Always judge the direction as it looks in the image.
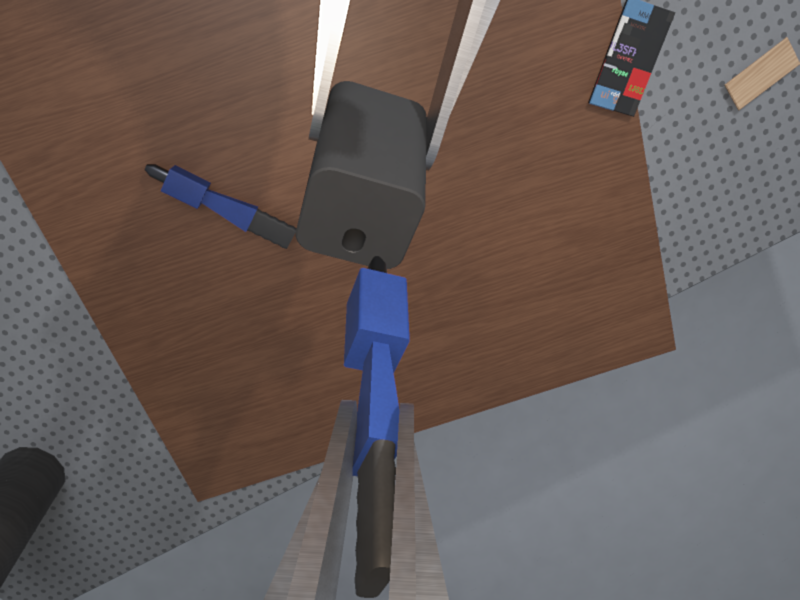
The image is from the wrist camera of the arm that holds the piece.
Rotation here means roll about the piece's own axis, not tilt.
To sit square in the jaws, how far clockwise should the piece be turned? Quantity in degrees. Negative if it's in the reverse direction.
-17
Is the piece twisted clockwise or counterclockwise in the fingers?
Clockwise
